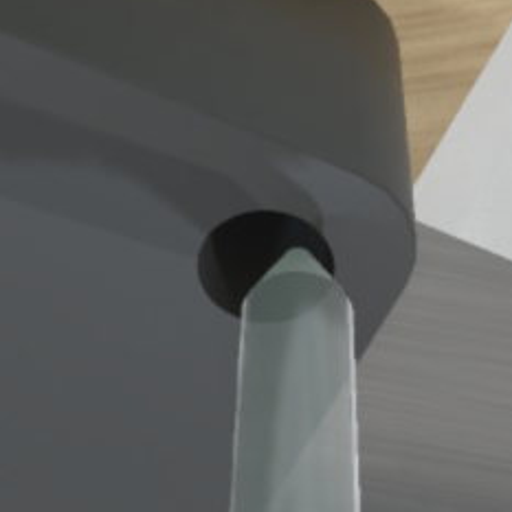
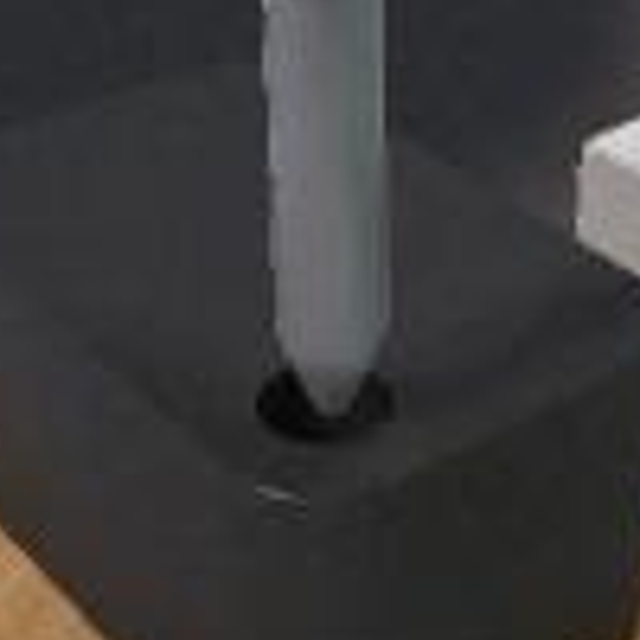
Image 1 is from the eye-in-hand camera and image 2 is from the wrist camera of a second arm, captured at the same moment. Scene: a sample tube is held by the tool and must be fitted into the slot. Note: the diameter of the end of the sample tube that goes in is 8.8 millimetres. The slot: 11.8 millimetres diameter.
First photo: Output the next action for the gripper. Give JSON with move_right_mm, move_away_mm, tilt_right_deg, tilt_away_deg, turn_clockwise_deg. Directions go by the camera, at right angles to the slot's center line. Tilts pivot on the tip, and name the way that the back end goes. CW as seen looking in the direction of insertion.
{"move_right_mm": -2.7, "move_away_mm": 2.3, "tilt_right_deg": 0, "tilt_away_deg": -1, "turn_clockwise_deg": 0}
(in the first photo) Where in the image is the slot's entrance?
[265, 268]
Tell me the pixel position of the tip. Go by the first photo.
[297, 258]
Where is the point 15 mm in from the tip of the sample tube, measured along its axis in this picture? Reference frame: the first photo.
[296, 372]
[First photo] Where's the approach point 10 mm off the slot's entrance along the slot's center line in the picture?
[262, 338]
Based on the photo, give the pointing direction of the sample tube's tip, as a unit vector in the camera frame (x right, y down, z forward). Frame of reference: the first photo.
[0.02, -0.62, 0.78]
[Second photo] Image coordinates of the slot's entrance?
[324, 402]
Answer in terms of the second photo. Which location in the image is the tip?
[332, 409]
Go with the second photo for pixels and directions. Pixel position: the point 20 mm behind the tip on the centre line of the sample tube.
[328, 197]
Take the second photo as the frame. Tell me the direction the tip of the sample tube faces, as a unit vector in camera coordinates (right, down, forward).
[0.06, 0.90, 0.42]
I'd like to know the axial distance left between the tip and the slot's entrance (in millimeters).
1.8 mm
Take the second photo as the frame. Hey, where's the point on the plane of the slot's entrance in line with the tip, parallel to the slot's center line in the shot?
[332, 427]
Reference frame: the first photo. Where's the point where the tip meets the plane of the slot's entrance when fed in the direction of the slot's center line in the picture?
[298, 246]
